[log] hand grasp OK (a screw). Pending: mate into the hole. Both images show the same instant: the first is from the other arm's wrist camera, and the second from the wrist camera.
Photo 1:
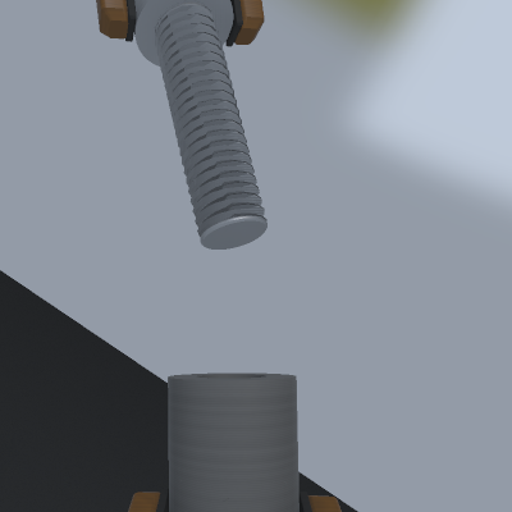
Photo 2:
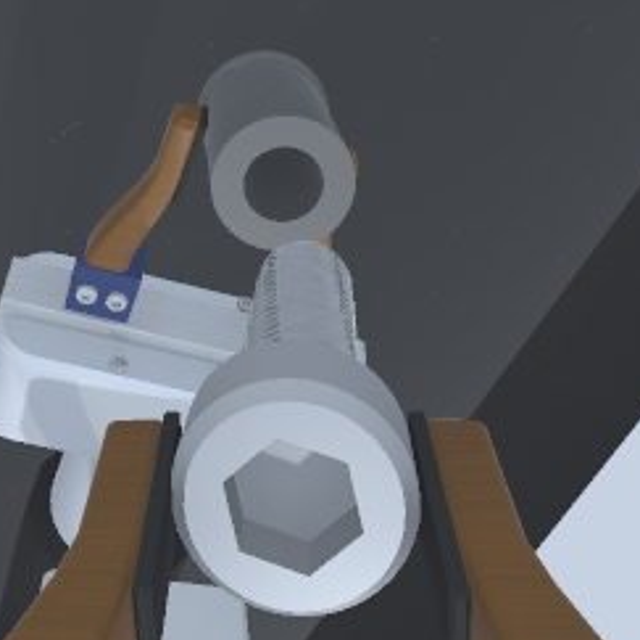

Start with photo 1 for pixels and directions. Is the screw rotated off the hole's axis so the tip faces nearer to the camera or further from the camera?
nearer
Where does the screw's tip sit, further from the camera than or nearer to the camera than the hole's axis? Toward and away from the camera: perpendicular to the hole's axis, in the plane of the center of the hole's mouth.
nearer
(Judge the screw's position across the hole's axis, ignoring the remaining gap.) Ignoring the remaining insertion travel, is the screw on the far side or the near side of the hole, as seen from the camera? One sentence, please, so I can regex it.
It is on the near side.
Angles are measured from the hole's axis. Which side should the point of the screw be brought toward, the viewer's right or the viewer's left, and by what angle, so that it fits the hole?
The viewer's left, 12°
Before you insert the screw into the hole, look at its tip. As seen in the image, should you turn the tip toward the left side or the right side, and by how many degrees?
The left side, 12 degrees
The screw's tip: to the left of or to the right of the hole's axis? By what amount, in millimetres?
right, 1.2 mm
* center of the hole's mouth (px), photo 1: (231, 376)
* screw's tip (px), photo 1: (234, 236)
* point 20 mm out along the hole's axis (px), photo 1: (230, 290)
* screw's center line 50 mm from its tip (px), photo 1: (189, 49)
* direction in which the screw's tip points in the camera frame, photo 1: [0.20, 0.96, -0.19]
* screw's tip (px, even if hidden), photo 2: (304, 283)
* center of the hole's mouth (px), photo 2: (283, 184)
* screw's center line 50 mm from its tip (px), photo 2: (297, 423)
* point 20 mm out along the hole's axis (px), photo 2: (296, 229)
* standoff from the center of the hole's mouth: 31.6 mm
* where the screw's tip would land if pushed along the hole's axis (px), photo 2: (282, 205)
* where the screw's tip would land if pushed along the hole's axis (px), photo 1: (236, 377)
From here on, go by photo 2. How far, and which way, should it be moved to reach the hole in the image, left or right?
1.4 mm right
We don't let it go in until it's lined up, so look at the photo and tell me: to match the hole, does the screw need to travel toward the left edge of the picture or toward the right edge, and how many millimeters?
Toward the right edge, 1.4 mm
